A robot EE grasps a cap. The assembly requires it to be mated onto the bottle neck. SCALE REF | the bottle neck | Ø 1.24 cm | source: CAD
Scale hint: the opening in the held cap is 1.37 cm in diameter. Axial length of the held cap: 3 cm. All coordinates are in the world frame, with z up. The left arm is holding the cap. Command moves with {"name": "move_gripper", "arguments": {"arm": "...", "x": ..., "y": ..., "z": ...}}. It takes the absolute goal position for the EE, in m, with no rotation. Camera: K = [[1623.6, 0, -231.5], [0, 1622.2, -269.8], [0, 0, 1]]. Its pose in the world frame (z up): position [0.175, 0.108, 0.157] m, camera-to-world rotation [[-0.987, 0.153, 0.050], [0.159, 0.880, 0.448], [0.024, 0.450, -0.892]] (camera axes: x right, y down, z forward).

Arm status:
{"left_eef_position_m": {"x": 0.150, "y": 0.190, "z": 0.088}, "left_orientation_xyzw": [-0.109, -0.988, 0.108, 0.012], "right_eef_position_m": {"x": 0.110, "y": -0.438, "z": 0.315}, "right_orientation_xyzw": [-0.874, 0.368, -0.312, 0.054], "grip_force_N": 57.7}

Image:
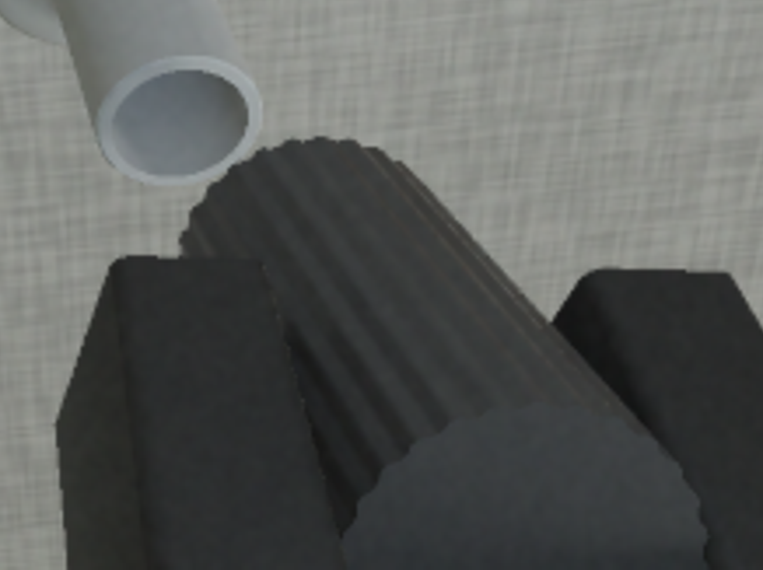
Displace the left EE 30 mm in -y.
{"name": "move_gripper", "arguments": {"arm": "left", "x": 0.150, "y": 0.160, "z": 0.088}}
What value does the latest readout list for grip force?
57.7 N
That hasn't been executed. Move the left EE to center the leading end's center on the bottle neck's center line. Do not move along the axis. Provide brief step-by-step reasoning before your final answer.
Now at {"x": 0.150, "y": 0.190, "z": 0.088}
Move by {"x": 0.005, "y": -0.001, "z": 0.000}
x: 0.150 + 0.005 = 0.155
y: 0.190 - 0.001 = 0.189
z: 0.088 + 0.000 = 0.088
So: {"name": "move_gripper", "arguments": {"arm": "left", "x": 0.155, "y": 0.189, "z": 0.088}}
